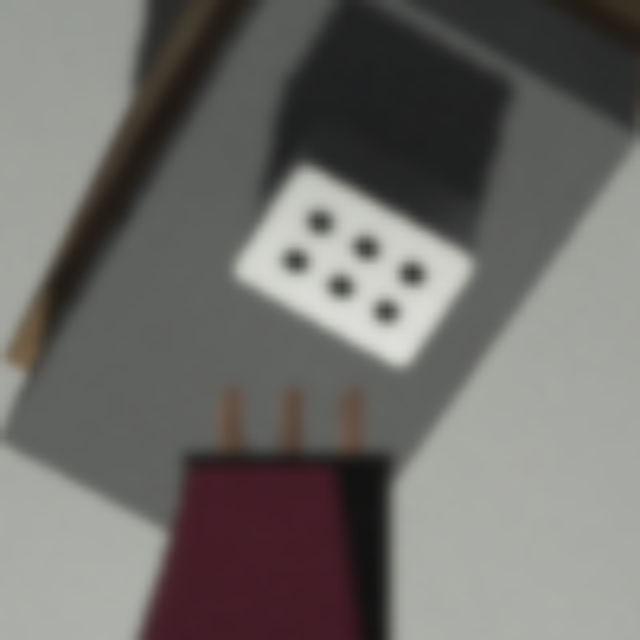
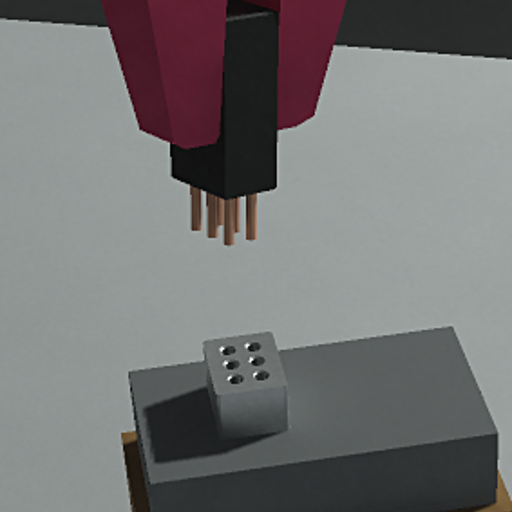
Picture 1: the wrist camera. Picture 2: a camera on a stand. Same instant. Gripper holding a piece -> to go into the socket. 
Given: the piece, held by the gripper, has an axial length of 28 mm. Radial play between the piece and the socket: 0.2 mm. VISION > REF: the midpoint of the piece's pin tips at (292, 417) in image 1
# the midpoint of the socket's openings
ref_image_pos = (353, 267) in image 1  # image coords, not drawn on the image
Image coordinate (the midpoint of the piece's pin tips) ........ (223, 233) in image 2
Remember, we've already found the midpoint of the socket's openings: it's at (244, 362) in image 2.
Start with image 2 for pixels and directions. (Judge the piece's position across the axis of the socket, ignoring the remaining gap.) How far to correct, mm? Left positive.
-1.4 mm

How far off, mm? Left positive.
1.4 mm

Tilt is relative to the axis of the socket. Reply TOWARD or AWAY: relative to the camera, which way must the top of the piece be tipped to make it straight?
TOWARD

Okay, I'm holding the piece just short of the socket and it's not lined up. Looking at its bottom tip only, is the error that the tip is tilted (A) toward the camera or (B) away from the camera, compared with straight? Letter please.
A

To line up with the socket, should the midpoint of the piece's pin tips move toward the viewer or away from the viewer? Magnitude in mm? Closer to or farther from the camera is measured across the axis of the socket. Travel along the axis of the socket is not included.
Away, 1.8 mm

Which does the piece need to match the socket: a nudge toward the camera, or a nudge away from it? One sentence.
It needs a nudge away from the camera.

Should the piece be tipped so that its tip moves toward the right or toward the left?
Its tip should move toward the right.

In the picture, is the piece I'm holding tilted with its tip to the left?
Yes

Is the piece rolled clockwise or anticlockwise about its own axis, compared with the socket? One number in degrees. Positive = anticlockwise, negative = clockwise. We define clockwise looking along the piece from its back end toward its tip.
29

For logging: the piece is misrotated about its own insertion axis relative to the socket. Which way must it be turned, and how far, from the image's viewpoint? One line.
clockwise 29 degrees
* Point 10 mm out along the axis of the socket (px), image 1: (331, 347)
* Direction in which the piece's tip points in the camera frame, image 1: [-0.02, -0.57, 0.82]
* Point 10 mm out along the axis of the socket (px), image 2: (239, 300)
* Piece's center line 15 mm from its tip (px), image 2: (223, 116)
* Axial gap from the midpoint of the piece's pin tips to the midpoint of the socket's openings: 21.2 mm
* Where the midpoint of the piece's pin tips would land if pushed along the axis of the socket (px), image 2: (235, 371)
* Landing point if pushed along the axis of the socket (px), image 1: (344, 238)

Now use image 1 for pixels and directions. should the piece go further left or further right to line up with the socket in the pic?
further right

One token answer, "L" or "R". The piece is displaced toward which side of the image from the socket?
L
